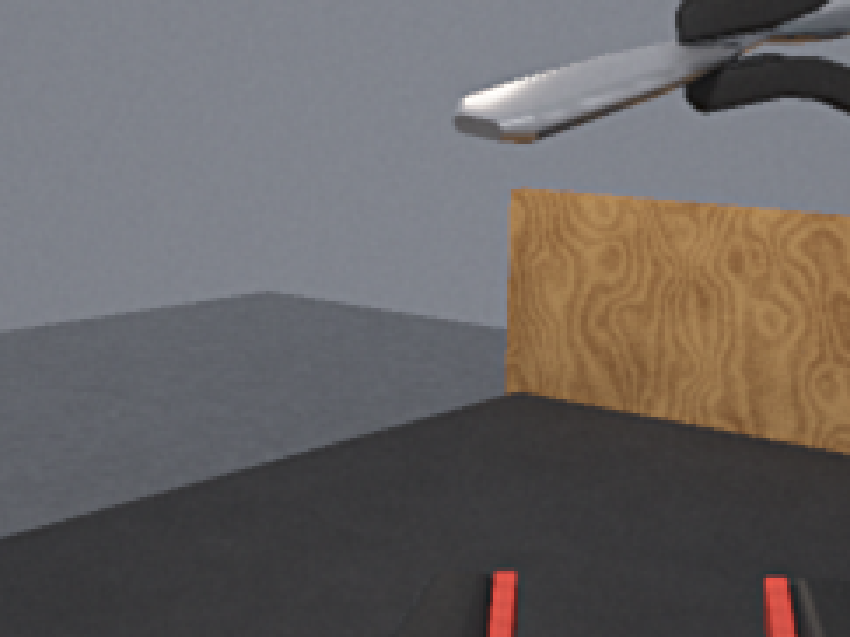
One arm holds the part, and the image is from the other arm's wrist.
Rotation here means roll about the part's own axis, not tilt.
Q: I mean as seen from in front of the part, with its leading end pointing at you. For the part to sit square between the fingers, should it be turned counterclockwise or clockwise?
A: Counterclockwise
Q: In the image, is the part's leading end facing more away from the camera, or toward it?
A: Toward
